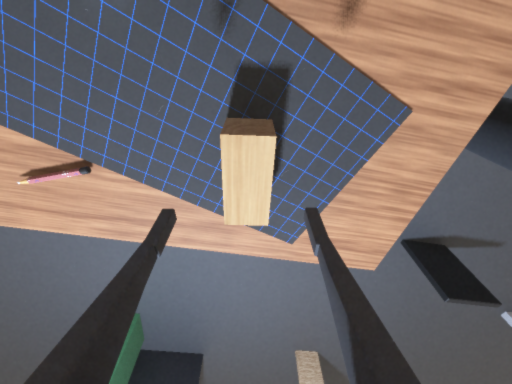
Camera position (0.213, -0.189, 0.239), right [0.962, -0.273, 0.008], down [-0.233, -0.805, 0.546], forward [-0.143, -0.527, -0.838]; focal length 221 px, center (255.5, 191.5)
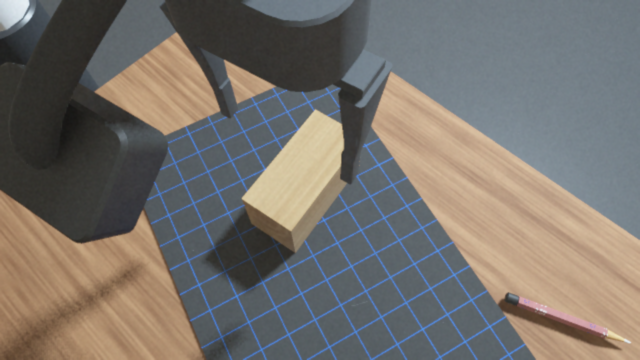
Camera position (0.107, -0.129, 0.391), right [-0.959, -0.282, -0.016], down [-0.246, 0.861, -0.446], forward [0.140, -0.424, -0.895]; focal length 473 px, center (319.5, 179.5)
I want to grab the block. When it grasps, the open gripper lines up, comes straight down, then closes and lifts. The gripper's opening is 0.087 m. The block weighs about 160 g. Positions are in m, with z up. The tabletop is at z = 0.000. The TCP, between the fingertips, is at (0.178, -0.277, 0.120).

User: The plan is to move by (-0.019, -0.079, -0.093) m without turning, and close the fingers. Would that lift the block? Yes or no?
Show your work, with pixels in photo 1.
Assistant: Open fingertips: (213, 217) and (284, 217)
Their height above the table: 0.027 m
Way in: clear.
Between the pads: nothing. They close 0.007 m to the side of it.
Answer: No

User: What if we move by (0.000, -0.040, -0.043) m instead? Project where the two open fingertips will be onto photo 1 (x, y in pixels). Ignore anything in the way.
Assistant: (209, 217) and (302, 216)

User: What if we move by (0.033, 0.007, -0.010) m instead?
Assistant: (219, 186) and (347, 185)
